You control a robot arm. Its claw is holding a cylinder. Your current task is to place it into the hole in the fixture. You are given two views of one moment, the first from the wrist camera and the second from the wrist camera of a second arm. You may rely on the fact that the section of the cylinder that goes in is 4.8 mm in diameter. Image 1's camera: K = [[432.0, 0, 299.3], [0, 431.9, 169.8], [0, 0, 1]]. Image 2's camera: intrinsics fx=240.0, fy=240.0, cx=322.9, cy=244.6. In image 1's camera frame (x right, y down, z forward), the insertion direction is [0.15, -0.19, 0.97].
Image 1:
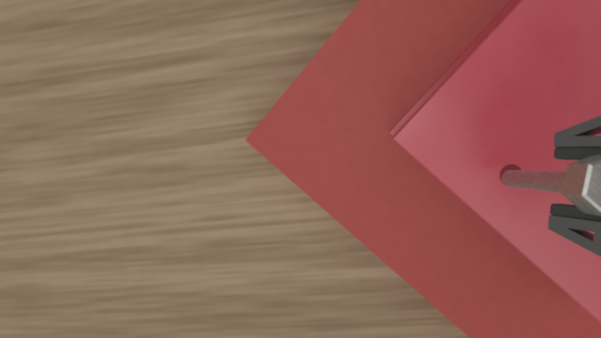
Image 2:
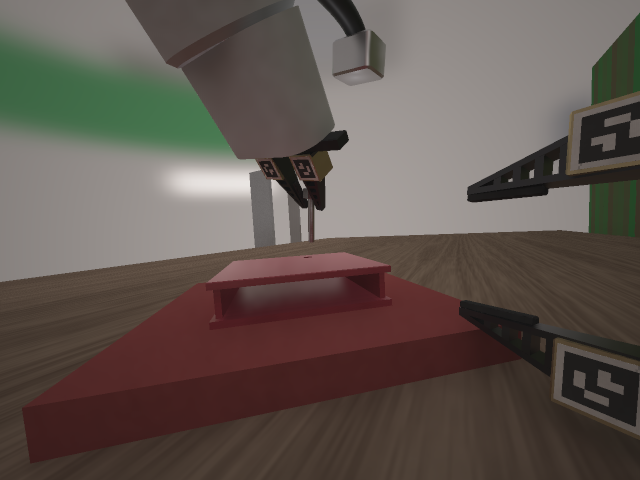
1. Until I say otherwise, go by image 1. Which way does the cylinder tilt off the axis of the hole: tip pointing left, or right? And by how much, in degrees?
left, 8 degrees
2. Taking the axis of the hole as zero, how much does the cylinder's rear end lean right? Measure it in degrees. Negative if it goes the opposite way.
+8
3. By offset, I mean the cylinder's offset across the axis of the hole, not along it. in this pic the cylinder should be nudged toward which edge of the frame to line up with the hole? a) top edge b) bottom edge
b
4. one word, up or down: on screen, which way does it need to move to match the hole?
down
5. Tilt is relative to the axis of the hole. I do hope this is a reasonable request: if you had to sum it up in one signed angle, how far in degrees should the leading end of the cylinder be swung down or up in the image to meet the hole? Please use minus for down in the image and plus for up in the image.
+10°
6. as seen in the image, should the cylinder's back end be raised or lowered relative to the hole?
it should be lowered.
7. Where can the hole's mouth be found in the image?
[511, 175]
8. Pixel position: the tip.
[510, 178]
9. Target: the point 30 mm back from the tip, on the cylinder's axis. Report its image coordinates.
[580, 183]
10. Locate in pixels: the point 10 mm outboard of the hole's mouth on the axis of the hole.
[523, 182]
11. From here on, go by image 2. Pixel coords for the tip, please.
[311, 241]
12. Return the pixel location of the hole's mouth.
[307, 257]
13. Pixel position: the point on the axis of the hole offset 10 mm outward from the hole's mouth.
[307, 243]
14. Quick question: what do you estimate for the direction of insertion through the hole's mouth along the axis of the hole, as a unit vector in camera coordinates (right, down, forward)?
[0.06, 1.00, 0.07]
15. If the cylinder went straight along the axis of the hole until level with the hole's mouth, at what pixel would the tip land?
[312, 256]
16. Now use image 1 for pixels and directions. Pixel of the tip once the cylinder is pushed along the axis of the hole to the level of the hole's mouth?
[497, 170]
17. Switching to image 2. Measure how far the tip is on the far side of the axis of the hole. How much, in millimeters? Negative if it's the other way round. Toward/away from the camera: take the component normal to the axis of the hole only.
+2.2
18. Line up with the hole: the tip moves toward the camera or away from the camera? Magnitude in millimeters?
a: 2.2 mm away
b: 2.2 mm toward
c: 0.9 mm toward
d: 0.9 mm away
b
